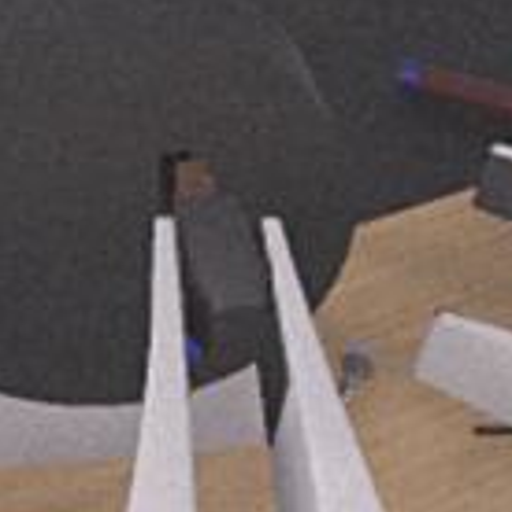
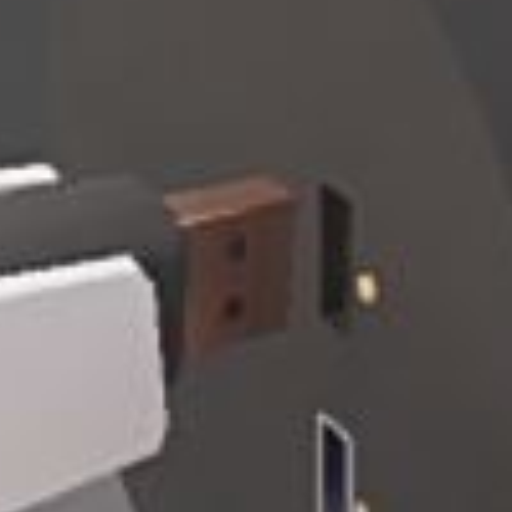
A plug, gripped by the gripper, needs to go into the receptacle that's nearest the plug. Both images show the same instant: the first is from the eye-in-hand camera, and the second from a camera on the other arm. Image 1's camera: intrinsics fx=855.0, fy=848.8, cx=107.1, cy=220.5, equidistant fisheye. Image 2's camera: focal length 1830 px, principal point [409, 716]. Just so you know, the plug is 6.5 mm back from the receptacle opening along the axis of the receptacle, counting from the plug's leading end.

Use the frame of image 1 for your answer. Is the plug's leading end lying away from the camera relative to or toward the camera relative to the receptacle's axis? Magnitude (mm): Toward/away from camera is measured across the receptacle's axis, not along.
toward, 2.7 mm
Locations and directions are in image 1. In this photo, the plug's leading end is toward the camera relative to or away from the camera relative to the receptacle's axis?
toward
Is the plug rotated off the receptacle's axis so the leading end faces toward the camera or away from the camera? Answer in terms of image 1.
away
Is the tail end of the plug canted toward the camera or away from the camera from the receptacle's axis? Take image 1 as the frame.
toward
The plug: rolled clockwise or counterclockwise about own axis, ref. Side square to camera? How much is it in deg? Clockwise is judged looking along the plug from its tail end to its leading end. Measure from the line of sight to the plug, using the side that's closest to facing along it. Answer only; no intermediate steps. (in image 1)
clockwise, 18.2 degrees
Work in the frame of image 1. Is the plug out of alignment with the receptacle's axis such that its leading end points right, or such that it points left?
left
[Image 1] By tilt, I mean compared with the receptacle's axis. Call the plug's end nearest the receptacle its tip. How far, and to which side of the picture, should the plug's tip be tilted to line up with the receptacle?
4.2° to the right
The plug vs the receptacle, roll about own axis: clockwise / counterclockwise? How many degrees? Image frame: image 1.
clockwise, 3.5 degrees
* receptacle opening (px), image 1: [175, 181]
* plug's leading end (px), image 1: [188, 190]
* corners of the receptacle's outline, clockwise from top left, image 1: [159, 153], [189, 151], [189, 208], [160, 210]
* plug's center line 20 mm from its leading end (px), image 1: [214, 266]
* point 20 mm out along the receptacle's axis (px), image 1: [189, 258]
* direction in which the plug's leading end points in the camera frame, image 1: [-0.12, -0.59, 0.80]
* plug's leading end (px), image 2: [277, 253]
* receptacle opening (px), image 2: [335, 262]
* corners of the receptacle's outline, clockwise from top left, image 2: [319, 180], [352, 202], [350, 341], [319, 317]
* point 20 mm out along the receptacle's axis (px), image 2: [125, 316]
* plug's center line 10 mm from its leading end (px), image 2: [174, 277]
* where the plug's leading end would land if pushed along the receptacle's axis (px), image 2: [344, 237]
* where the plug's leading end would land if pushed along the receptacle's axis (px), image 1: [183, 167]
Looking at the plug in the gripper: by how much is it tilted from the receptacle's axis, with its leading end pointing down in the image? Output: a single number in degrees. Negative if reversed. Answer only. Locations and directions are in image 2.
1.1
